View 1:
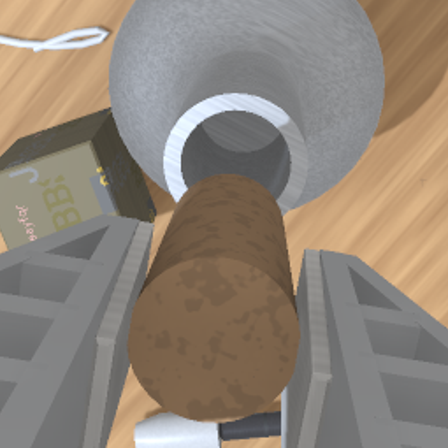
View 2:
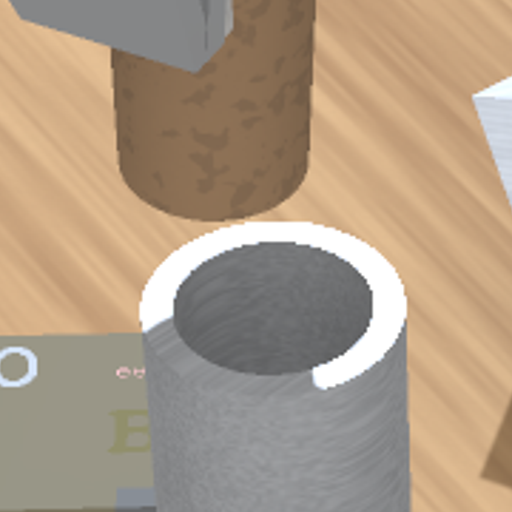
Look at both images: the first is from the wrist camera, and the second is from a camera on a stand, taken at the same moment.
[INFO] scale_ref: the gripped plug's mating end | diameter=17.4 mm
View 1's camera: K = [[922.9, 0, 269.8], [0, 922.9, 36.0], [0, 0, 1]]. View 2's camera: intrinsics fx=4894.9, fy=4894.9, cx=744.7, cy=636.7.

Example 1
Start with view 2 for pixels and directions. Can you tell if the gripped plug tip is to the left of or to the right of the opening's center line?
left
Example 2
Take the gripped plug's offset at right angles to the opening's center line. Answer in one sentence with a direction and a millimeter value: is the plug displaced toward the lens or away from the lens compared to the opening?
It is displaced 2.4 mm away from the lens.
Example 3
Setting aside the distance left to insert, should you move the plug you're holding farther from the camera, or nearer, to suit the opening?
Nearer
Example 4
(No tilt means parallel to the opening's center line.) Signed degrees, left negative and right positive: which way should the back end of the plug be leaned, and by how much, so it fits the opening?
-2.2°
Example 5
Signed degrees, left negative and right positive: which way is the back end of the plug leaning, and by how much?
+2.2°
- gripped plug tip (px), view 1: (227, 228)
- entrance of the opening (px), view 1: (235, 164)
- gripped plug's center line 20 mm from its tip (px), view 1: (221, 281)
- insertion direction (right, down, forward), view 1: [0.00, -0.16, 0.99]
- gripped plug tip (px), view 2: (213, 158)
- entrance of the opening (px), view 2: (273, 307)
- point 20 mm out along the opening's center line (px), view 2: (263, 131)
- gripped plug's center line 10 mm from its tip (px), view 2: (212, 68)
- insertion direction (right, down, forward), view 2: [-0.03, 0.70, 0.71]
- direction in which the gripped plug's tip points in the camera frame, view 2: [-0.07, 0.69, 0.72]
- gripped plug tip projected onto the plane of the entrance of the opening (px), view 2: (222, 291)
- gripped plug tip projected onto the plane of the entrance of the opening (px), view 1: (232, 193)
